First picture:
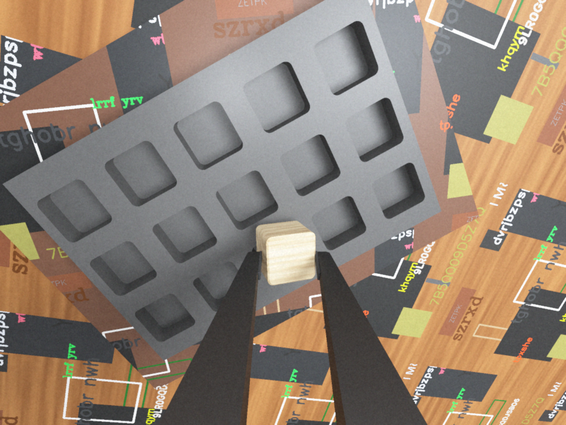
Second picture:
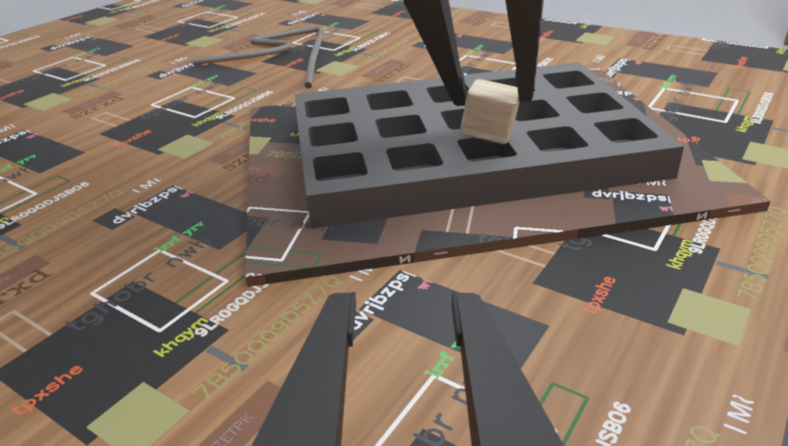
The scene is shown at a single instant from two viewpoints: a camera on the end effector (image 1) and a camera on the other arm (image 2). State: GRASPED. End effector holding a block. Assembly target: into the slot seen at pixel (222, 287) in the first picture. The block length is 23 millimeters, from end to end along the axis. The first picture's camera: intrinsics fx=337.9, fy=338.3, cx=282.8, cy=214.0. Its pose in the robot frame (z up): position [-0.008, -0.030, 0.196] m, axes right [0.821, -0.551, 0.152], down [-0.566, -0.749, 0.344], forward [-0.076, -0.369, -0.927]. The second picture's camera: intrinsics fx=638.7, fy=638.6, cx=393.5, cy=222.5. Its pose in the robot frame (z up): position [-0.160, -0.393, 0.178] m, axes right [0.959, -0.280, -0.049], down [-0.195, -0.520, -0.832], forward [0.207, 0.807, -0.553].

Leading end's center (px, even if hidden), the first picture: (278, 244)
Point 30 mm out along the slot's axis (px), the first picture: (222, 320)
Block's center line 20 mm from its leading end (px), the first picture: (290, 257)
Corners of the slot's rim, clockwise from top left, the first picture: (190, 281), (230, 259), (253, 292), (215, 313)
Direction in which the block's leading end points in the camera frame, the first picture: [-0.31, -0.24, 0.92]
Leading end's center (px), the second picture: (486, 131)
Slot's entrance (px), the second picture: (414, 156)
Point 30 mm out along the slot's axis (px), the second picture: (412, 101)
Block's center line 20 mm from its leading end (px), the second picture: (494, 95)
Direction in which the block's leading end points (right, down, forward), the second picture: [-0.13, 0.85, 0.52]
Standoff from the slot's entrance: 5 mm
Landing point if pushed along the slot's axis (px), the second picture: (486, 139)
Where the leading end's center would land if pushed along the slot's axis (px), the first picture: (277, 240)

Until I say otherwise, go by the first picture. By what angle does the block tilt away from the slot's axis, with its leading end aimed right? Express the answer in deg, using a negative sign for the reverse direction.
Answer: -9.6

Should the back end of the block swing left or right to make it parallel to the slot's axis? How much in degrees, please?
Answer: Left, 9.6°

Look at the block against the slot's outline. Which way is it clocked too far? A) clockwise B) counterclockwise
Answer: A

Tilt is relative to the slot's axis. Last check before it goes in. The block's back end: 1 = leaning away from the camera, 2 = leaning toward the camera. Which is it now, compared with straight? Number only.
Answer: 2

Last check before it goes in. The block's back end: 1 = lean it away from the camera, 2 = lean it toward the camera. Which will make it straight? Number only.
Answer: 1

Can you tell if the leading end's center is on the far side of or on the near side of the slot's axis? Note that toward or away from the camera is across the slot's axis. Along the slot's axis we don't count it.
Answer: Near side

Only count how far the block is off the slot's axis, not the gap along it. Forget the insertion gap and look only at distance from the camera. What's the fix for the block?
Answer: Move it away from the camera.

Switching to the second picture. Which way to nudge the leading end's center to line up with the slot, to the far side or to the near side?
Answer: Near side

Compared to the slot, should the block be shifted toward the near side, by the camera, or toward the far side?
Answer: Toward the near side, 19 mm.
